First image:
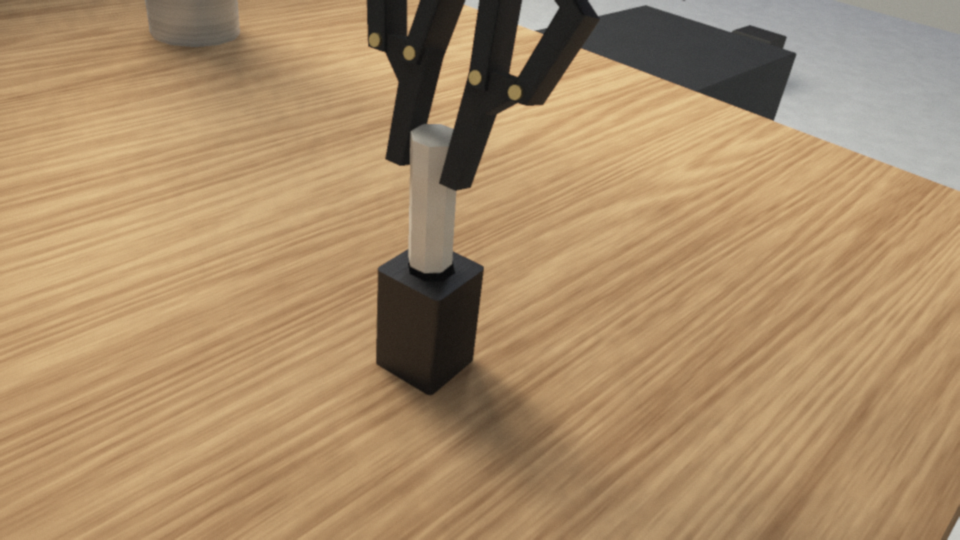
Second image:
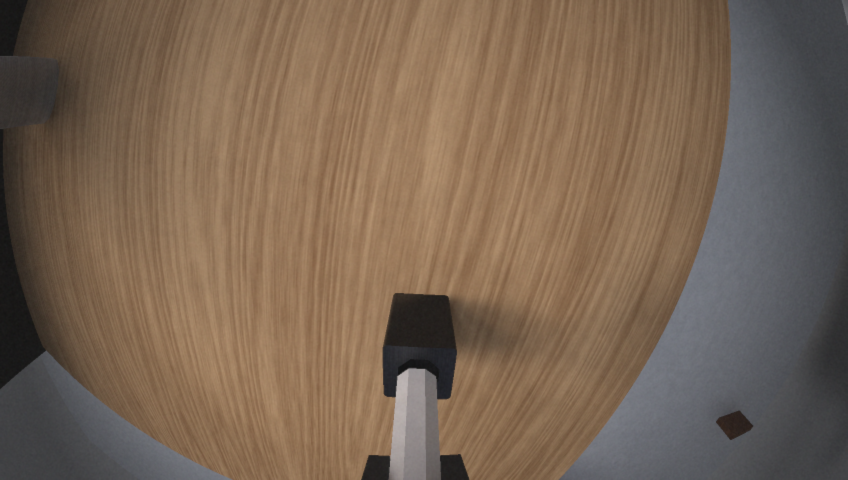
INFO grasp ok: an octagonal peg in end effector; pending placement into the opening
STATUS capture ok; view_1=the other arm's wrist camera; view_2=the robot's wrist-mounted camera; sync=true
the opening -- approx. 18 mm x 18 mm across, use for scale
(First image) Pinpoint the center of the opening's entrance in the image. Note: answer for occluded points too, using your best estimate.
[431, 268]

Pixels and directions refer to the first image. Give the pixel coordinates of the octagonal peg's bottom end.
[430, 261]

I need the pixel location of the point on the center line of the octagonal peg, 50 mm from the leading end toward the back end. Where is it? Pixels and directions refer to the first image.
[434, 146]

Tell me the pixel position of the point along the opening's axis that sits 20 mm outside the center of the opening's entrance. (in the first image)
[434, 224]

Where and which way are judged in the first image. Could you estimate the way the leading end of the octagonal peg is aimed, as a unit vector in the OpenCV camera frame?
[-0.07, 0.79, 0.61]

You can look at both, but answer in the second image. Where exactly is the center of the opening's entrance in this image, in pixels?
[418, 374]

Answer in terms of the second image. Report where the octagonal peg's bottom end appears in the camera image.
[416, 380]

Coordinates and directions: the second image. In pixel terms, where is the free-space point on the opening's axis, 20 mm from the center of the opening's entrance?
[417, 408]

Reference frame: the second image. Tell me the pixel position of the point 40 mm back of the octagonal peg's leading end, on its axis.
[415, 460]

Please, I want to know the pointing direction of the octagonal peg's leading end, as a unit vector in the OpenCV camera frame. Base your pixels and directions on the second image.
[0.00, -0.34, 0.94]

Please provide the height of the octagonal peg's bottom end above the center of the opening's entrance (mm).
3.4 mm

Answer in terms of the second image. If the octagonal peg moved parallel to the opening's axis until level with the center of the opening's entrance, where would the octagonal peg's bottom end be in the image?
[417, 375]

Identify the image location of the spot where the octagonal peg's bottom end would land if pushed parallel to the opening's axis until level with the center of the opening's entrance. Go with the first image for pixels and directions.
[429, 268]

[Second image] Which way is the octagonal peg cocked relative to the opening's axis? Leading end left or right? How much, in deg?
0°

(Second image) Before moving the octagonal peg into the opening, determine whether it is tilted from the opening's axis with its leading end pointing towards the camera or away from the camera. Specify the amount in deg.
towards, 3°

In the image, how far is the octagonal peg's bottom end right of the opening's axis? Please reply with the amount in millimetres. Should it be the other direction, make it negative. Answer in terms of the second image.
-0.6
